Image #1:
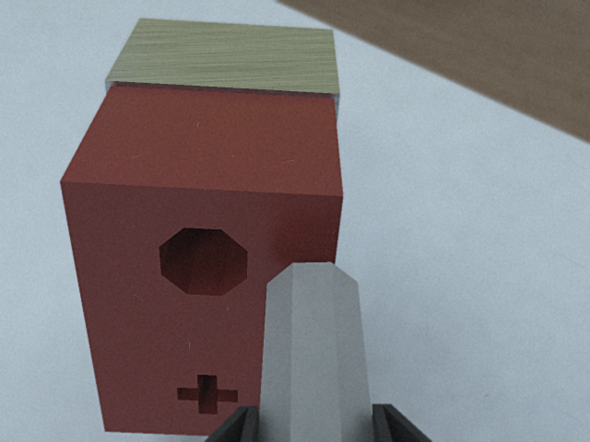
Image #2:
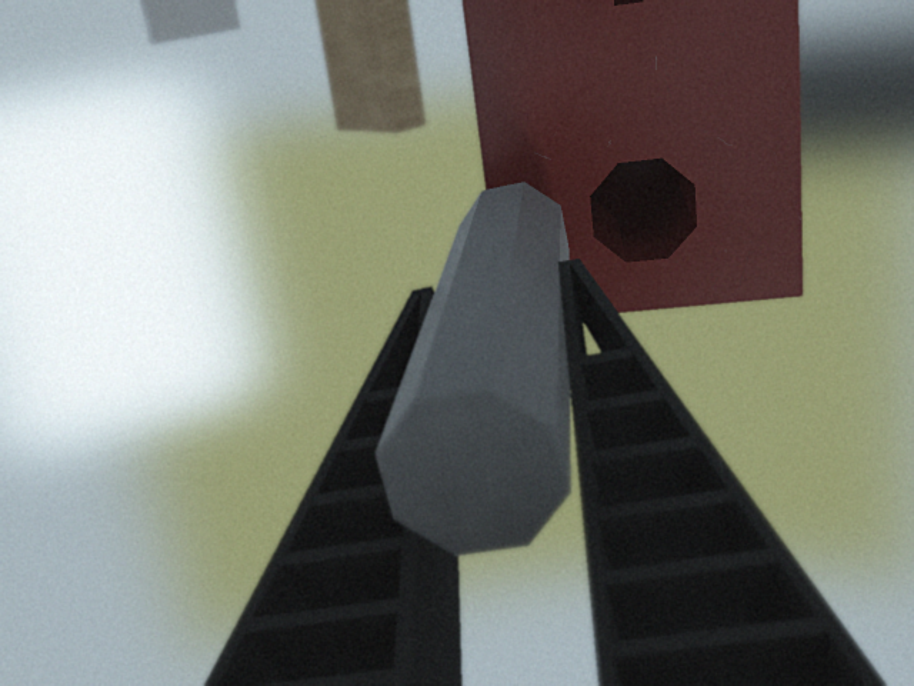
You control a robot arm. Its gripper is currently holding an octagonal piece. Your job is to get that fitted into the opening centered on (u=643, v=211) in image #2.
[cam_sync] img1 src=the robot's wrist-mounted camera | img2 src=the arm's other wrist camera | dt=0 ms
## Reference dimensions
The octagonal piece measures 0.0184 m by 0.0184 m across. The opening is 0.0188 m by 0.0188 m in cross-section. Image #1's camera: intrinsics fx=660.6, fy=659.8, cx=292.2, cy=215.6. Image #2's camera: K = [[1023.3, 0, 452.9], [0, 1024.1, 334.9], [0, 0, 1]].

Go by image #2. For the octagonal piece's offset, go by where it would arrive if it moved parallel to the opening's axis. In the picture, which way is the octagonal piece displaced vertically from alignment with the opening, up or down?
Down
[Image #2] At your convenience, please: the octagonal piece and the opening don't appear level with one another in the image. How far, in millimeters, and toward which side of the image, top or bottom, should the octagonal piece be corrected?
Toward the top, 2.9 mm
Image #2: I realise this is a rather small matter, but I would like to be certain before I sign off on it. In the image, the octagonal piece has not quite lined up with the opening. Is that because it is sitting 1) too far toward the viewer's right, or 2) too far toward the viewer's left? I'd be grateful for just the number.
2
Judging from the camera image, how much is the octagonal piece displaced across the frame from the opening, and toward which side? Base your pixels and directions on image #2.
23.3 mm toward the left
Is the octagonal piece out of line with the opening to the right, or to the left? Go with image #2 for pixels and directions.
left
